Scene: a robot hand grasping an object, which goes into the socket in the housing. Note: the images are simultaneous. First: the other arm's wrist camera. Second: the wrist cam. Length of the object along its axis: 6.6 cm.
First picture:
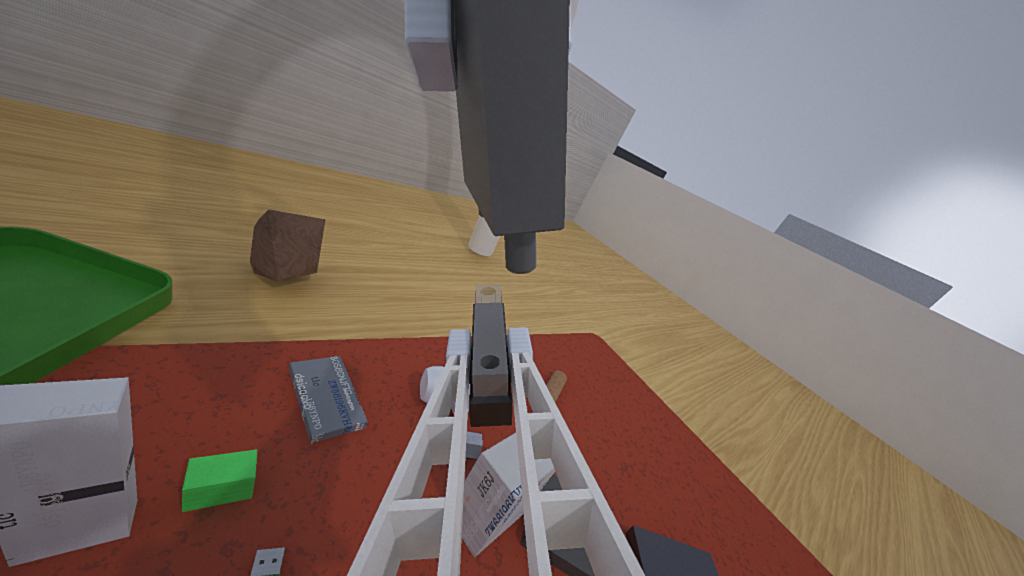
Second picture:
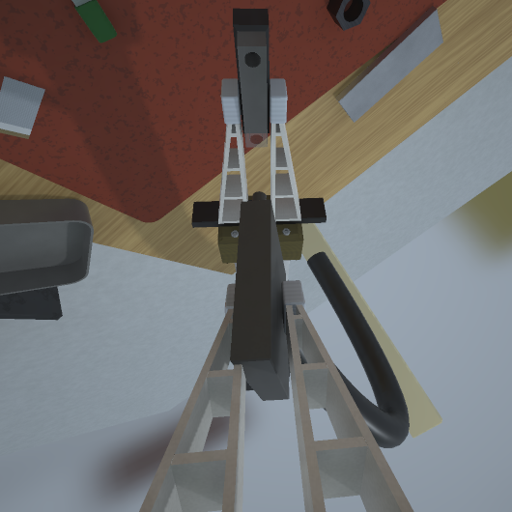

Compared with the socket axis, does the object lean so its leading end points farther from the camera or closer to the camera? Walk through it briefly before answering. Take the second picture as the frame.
If it were straight, the object would be seen about 60° from end-on
It's seen about 53° from end-on
Its back end leans 60 - 53 = 7° closer to the camera, so its leading end points farther from the camera
Answer: Farther

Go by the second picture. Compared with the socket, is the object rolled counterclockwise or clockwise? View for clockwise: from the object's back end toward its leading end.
Counterclockwise

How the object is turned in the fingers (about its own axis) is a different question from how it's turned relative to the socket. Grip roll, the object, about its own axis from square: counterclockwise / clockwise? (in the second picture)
Counterclockwise

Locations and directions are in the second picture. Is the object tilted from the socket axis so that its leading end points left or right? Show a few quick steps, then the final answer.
Leading end at [267, 226]
50 mm back along its center line: [265, 336]
If it were straight, that would be at [272, 340]
The difference has a component of 6.4 px left
At about 2.7 px/mm, that's 6.4 / 2.7 = 2.4 mm
Its back end leans asin(2.4 / 50) = 3° that way, so its leading end points right
Answer: Right

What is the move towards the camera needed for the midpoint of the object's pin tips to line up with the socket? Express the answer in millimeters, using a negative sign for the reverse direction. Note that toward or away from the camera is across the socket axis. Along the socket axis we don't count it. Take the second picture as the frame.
28.4

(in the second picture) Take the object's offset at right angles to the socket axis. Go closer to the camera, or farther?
Closer.
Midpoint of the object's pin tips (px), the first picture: [501, 236]
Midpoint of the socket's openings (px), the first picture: [489, 321]
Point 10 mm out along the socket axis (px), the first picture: [488, 299]
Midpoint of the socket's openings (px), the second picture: [254, 104]
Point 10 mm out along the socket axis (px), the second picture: [255, 120]
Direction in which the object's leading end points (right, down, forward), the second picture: [-0.04, -0.81, 0.59]
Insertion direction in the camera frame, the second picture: [-0.08, -0.87, 0.48]
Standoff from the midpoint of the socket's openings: 46.1 mm
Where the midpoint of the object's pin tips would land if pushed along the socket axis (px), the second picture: [263, 149]
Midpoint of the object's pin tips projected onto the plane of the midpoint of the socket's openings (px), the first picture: [501, 378]

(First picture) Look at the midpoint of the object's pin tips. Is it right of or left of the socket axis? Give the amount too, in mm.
3.8 mm right

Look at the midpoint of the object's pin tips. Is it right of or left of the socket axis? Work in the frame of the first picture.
Right

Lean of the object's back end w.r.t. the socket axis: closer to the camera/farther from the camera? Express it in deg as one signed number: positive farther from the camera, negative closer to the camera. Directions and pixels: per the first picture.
7

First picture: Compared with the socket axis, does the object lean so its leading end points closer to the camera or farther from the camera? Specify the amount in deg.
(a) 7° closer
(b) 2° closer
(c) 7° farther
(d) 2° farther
a
